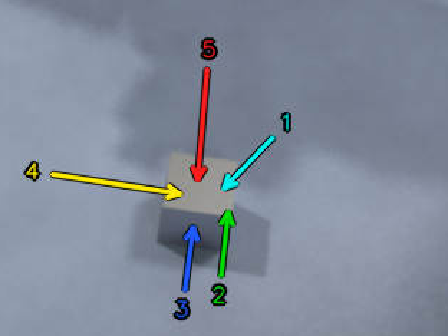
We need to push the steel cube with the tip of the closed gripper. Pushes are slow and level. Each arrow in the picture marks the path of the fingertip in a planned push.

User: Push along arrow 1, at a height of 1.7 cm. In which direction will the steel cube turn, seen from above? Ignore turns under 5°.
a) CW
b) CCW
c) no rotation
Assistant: a
